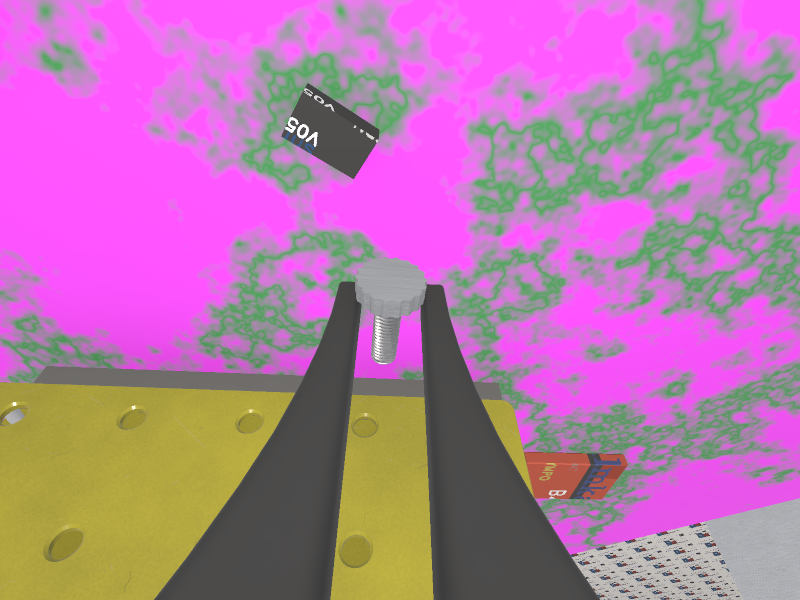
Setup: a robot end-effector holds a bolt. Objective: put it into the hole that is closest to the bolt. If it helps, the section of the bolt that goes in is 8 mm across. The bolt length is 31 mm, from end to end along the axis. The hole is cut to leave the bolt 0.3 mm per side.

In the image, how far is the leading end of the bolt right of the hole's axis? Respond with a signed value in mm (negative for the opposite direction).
6
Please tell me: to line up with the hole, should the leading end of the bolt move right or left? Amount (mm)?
left, 6 mm
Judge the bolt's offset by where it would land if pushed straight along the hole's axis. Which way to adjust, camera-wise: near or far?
Far.
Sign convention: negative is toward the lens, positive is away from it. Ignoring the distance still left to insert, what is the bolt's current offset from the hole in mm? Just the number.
-2
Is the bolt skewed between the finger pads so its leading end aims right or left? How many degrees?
left, 3°
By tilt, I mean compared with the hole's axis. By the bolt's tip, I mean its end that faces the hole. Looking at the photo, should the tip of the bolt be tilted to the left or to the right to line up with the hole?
To the right.
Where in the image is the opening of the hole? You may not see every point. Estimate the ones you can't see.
x=365, y=425
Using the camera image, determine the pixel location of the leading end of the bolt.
x=383, y=355
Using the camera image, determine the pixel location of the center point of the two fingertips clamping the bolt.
x=391, y=296
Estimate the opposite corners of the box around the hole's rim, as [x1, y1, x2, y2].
[353, 415, 376, 435]
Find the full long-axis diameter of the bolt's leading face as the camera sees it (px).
25 px
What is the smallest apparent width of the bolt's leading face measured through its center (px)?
18 px
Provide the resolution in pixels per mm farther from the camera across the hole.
2.3
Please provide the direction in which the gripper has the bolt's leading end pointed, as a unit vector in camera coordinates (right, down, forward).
[-0.10, 0.76, 0.65]
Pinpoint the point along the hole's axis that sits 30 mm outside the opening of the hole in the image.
x=365, y=373
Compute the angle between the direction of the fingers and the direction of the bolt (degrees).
90°
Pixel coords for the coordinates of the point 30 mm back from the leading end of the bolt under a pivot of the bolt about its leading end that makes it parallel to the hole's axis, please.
x=386, y=280
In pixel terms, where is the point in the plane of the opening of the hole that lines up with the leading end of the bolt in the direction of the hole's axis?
x=380, y=429
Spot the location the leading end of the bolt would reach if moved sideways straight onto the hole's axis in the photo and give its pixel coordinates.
x=365, y=350
